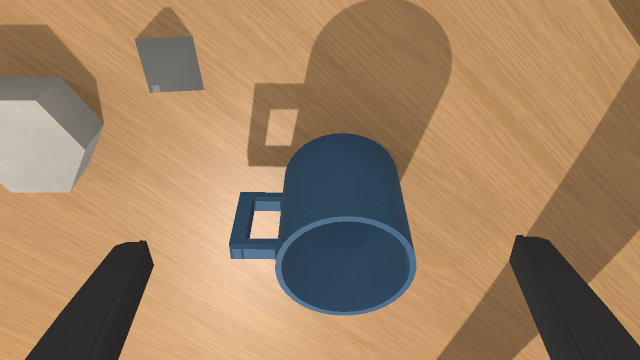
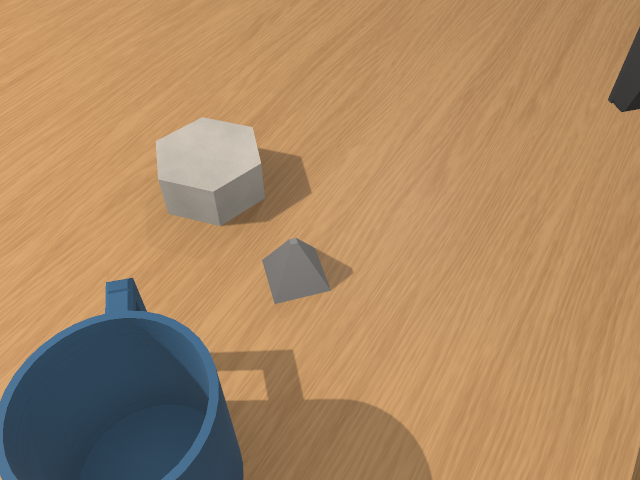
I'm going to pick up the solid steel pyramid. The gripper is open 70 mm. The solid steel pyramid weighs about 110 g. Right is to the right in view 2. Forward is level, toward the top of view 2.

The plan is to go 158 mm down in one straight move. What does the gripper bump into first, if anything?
Nothing
